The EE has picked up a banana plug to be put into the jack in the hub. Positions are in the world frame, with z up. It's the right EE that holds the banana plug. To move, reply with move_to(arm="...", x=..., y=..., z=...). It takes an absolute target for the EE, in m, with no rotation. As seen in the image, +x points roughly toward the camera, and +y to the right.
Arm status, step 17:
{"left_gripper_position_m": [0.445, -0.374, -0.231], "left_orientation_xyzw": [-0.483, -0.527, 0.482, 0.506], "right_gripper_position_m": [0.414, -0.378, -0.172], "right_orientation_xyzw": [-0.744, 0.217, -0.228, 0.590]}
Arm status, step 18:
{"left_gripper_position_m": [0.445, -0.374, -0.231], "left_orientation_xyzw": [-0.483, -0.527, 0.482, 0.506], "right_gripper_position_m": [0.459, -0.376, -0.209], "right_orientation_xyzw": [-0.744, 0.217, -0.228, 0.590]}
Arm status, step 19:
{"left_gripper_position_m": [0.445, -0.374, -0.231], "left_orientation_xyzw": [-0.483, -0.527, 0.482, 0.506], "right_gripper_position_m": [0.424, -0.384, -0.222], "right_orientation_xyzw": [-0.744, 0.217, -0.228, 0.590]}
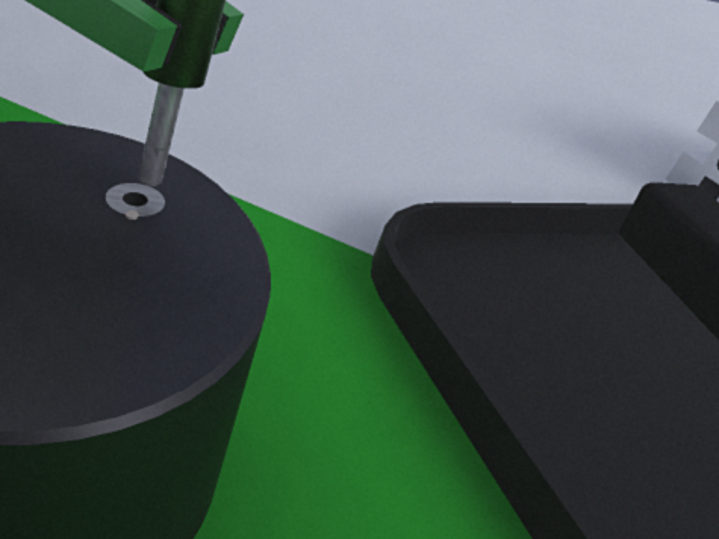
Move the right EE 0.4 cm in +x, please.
move_to(arm="right", x=0.428, y=-0.384, z=-0.222)
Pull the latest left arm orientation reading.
[-0.483, -0.527, 0.482, 0.506]
